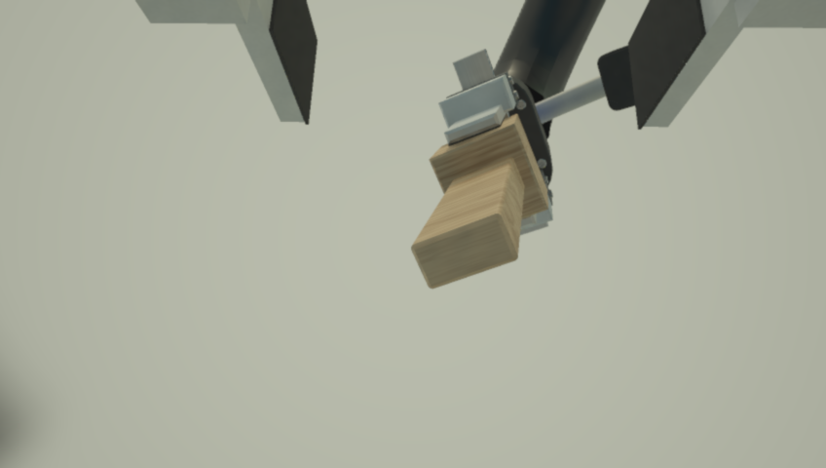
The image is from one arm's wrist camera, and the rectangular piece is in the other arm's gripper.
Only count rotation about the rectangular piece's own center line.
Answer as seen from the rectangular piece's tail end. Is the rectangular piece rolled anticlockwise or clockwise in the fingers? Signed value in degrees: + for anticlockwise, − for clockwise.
-2.0
